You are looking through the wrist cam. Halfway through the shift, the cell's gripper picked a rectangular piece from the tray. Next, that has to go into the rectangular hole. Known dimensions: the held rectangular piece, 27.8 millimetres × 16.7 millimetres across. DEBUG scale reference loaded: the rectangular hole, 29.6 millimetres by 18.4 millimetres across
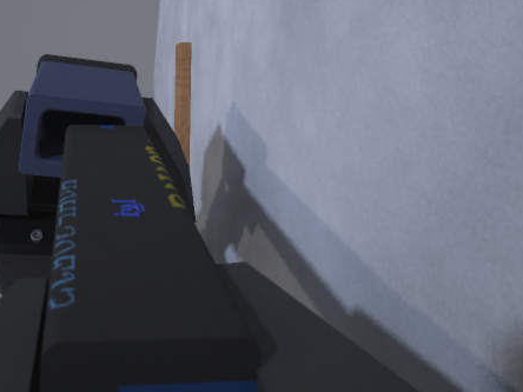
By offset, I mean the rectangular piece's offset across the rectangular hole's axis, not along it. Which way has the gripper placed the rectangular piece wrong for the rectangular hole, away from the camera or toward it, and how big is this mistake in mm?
Away from the camera, 2.8 mm.
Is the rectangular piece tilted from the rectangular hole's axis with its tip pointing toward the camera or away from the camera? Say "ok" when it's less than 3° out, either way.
away
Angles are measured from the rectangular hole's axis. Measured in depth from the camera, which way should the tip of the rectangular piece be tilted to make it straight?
Toward the camera
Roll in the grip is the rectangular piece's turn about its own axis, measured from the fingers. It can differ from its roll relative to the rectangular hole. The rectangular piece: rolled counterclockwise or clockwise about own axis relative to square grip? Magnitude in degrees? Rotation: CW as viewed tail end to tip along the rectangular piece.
clockwise, 5°
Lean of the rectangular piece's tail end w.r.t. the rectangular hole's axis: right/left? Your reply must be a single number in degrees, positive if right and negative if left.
1
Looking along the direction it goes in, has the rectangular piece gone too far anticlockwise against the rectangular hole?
Yes
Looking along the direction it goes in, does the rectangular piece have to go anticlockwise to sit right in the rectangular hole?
No
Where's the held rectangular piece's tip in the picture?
[105, 148]
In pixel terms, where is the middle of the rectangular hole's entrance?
[82, 140]
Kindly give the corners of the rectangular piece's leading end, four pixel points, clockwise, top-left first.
[65, 124], [146, 126], [144, 172], [64, 172]
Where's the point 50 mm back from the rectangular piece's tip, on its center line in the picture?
[117, 214]
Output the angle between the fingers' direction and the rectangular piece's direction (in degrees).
12°
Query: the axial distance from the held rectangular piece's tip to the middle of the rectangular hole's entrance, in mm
1.6 mm
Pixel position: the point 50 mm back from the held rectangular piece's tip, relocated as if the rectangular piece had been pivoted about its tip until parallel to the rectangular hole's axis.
[112, 237]
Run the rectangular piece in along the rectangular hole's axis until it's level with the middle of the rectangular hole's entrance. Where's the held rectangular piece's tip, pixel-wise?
[105, 146]
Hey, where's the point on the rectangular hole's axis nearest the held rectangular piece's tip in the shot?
[82, 142]
